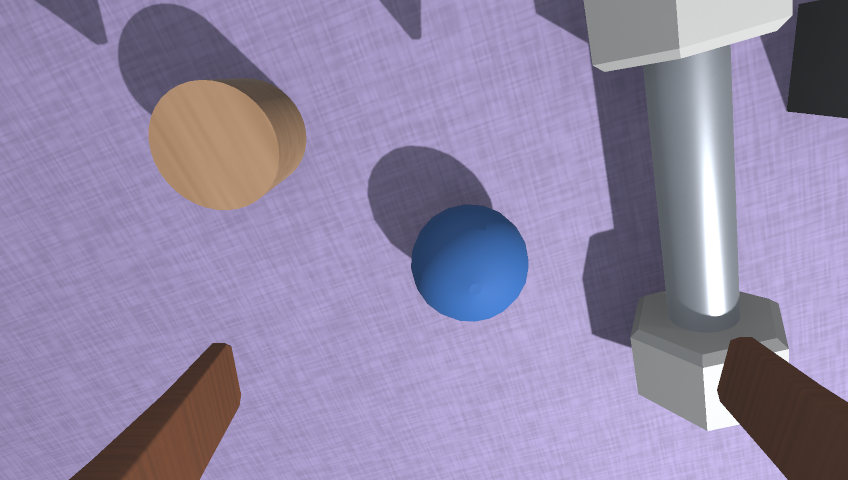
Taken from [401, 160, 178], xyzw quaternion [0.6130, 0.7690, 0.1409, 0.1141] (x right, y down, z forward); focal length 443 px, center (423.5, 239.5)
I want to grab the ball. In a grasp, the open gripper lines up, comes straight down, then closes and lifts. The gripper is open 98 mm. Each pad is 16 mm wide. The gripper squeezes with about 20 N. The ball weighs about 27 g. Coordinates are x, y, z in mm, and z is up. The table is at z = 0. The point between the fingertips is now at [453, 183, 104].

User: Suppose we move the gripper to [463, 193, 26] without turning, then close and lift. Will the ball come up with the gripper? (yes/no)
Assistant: yes

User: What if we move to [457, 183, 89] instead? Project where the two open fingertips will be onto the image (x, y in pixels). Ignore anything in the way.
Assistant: [260, 345] and [675, 340]

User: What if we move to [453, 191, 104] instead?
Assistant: [274, 378] and [758, 373]
